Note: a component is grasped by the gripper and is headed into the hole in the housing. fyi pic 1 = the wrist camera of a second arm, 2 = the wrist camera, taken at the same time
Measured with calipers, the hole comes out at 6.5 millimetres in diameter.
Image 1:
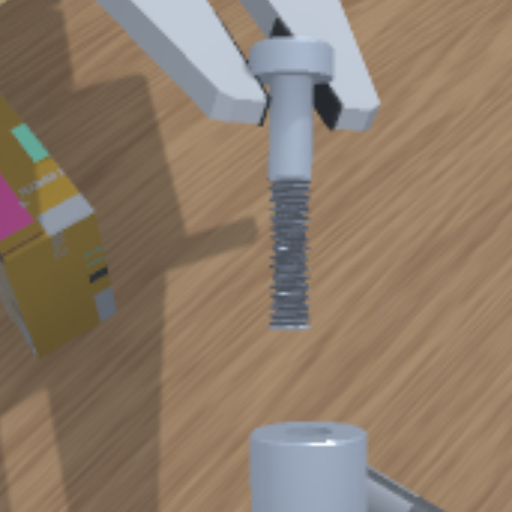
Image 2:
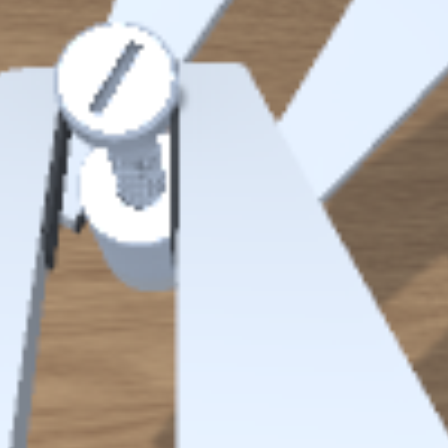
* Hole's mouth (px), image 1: x=308, y=431
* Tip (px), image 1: x=289, y=328
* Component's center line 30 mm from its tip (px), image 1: x=291, y=106
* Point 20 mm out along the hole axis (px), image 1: x=308, y=281
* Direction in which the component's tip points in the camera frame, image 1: [-0.01, 0.98, 0.22]
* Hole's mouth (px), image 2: x=139, y=185
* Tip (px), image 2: x=141, y=183
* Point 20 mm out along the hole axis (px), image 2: x=128, y=141
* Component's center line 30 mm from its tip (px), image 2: x=122, y=106
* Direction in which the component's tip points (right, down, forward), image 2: [0.01, 0.43, 0.90]
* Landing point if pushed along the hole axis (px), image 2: x=148, y=210
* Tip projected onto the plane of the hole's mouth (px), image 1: x=290, y=428

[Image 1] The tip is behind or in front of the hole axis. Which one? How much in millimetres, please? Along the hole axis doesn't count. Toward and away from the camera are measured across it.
Behind, 2 mm

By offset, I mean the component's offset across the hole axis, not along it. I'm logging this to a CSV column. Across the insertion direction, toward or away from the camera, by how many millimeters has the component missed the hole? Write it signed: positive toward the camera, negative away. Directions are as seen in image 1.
-2

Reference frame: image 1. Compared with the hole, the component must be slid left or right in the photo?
Right

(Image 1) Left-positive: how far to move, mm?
-2 mm

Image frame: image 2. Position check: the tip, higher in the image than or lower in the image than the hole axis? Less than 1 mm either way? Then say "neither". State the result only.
Lower

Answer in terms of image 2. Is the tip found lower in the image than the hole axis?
Yes

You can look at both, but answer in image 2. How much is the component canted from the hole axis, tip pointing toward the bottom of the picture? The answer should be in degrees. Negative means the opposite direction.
0
